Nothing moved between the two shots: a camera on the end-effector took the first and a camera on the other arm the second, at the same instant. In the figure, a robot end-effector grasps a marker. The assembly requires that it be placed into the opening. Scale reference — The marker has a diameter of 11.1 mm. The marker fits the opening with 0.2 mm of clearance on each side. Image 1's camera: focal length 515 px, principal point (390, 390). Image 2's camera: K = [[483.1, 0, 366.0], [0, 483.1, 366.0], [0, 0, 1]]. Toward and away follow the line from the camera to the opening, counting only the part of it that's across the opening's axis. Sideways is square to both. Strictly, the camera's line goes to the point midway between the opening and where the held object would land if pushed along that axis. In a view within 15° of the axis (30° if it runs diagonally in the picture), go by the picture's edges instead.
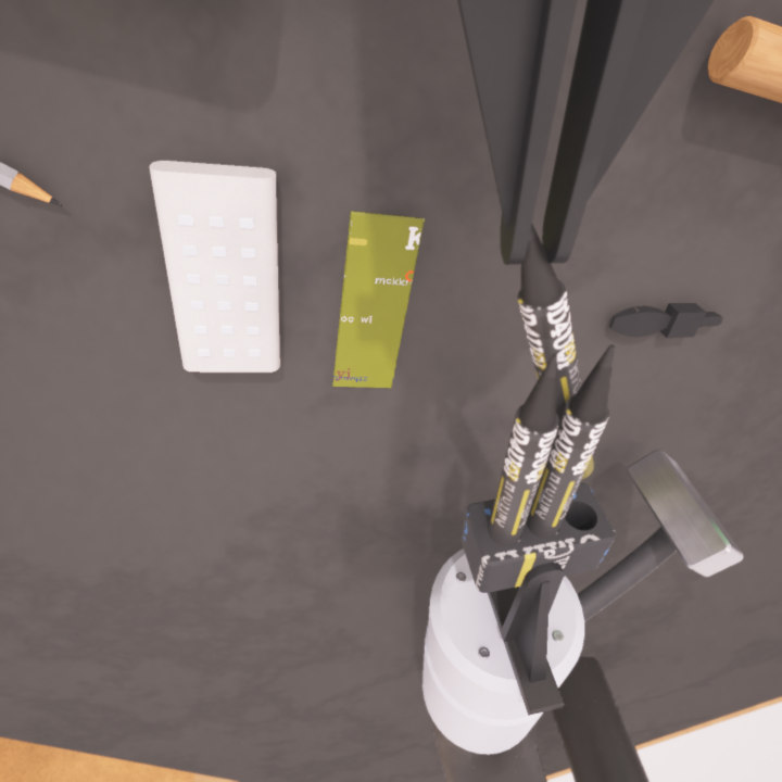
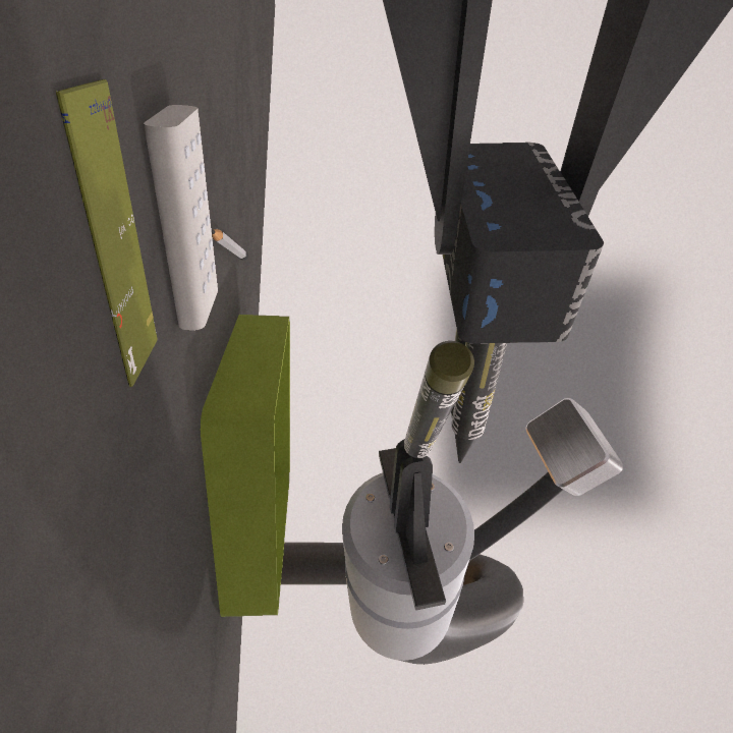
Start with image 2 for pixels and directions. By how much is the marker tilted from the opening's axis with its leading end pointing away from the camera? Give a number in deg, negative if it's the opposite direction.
-18.8
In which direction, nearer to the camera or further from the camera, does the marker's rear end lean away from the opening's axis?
further
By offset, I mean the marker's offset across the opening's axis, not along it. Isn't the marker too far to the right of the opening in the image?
No
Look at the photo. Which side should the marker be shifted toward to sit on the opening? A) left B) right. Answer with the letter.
B
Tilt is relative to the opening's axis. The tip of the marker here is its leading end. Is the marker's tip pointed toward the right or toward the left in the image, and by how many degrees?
Toward the right, 7.1°
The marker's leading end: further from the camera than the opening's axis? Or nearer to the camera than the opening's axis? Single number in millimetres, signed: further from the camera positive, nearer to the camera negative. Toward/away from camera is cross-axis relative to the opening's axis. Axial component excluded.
-5
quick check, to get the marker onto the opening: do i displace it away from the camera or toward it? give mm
away from the camera, 5 mm
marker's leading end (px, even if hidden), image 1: (577, 467)
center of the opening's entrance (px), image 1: (580, 515)
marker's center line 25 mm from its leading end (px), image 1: (568, 427)
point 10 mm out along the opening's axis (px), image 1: (587, 500)
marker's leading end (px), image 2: (452, 359)
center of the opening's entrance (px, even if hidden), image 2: (511, 317)
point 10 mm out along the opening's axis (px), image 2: (503, 348)
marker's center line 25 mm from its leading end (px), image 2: (437, 394)
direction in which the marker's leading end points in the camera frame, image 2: [0.01, -0.40, -0.92]
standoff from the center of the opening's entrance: 12 mm
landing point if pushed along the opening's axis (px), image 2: (458, 322)
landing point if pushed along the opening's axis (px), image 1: (569, 485)
